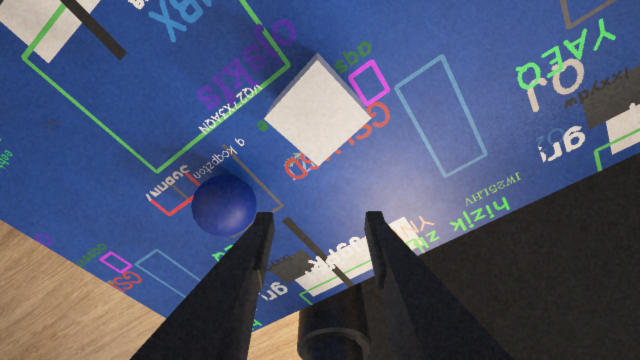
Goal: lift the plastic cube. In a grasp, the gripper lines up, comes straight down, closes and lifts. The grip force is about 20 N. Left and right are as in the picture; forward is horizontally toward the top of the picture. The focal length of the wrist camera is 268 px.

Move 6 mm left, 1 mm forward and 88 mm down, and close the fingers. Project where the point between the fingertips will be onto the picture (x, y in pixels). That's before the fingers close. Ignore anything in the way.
(310, 144)

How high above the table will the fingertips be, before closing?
7 mm

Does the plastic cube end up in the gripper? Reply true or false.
false

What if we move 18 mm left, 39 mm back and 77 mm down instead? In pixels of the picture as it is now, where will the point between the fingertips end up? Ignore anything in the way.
(296, 198)

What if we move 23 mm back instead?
(319, 257)
